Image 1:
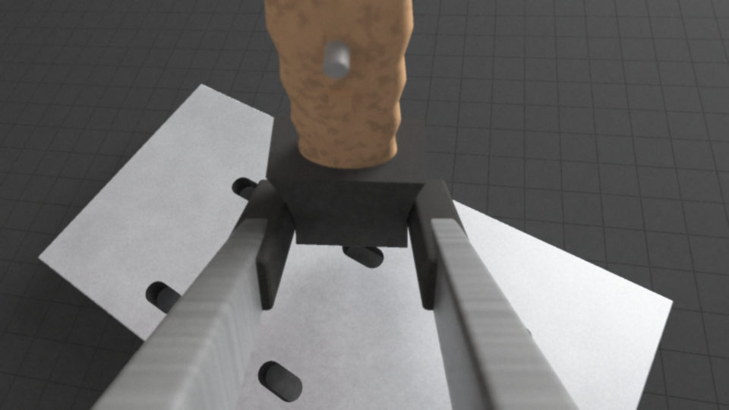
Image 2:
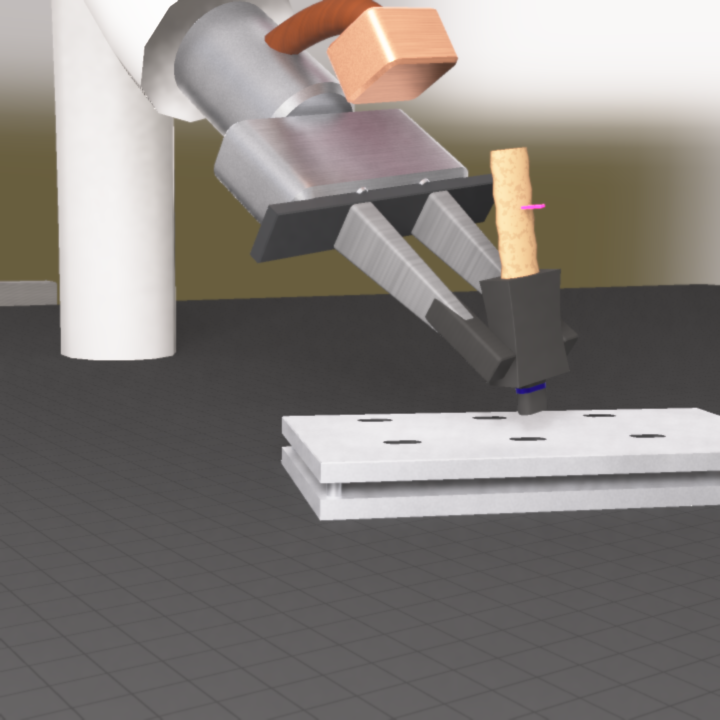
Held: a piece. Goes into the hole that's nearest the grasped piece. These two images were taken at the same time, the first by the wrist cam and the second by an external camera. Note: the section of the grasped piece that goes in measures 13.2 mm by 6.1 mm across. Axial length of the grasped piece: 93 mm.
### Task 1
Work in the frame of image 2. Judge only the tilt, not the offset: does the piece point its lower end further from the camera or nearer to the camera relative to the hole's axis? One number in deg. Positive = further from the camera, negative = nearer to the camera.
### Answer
+3
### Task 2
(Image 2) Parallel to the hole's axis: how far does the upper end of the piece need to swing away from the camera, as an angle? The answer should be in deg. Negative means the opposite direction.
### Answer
+3
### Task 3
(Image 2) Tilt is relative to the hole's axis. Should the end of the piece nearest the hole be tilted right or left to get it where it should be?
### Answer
left
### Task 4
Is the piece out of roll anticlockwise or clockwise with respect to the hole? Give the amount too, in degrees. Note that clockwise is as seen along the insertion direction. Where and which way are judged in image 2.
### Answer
anticlockwise, 30°
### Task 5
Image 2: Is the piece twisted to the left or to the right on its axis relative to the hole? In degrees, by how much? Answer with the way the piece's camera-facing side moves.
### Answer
right, 30°
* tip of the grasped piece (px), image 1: (353, 236)
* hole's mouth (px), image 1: (362, 252)
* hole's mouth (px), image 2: (527, 439)
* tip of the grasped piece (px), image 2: (533, 411)
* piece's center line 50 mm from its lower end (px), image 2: (520, 272)
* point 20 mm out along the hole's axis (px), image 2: (529, 383)
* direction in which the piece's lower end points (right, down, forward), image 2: [0.12, 0.98, 0.16]
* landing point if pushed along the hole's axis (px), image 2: (532, 438)
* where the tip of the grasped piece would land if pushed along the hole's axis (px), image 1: (358, 249)
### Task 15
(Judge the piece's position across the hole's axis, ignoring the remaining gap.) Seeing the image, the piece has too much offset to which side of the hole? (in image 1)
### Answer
The left
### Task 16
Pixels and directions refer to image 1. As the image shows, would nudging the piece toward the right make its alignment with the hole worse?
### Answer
No
